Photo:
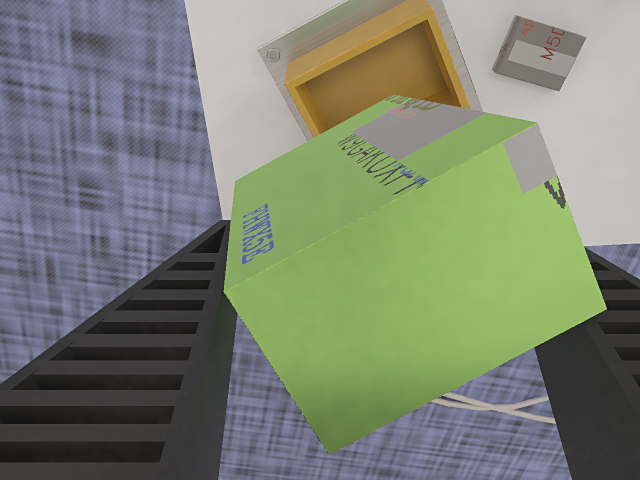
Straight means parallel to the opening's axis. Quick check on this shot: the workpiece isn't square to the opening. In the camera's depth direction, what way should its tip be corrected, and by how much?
Toward the camera, 12°
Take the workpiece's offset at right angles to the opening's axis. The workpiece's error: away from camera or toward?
Away from the camera.
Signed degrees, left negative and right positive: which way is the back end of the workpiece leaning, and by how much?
+10°
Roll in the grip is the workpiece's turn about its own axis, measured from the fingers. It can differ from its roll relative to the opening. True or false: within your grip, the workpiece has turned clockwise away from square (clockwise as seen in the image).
False
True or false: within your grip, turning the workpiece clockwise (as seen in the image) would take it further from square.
False
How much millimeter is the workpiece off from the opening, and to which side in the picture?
18.4 mm to the left
